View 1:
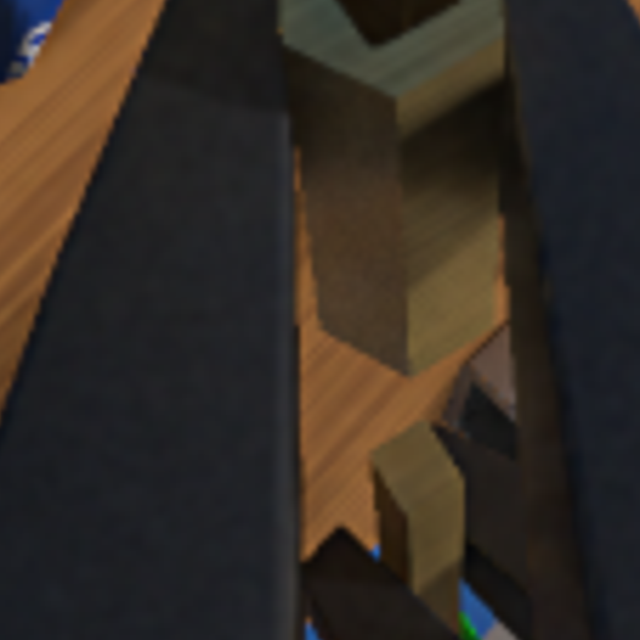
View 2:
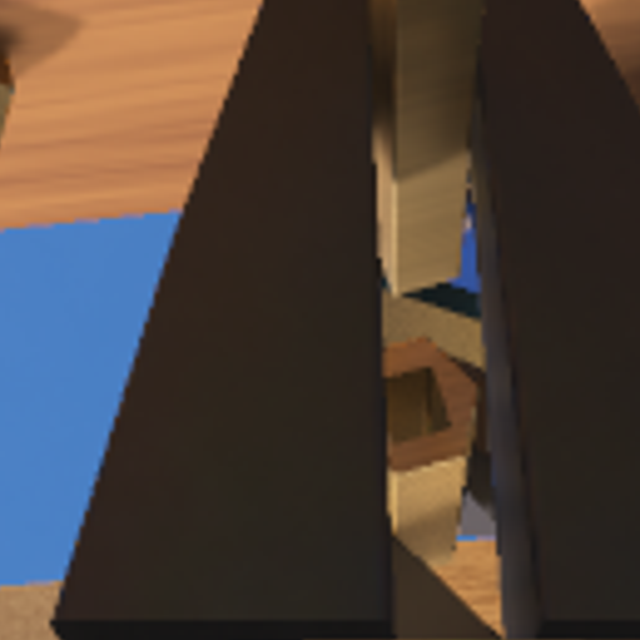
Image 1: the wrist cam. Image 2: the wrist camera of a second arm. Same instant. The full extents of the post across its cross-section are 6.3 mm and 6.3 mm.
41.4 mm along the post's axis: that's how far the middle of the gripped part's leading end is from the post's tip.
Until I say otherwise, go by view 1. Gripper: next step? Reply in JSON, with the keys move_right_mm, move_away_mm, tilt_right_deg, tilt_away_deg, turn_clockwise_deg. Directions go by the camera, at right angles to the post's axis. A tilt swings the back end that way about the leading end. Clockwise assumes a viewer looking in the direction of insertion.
{"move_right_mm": 0.1, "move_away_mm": 0.1, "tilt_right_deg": 0, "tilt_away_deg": 0, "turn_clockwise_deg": 0}
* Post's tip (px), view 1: (414, 465)
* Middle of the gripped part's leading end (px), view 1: (403, 280)
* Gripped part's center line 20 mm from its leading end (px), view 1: (397, 160)
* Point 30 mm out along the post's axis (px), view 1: (408, 338)
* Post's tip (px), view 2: (415, 252)
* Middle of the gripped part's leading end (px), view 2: (412, 404)
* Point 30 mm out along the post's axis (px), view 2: (412, 368)
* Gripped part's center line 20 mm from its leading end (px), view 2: (410, 460)
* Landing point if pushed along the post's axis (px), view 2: (417, 251)
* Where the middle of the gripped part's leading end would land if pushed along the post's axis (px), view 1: (413, 466)
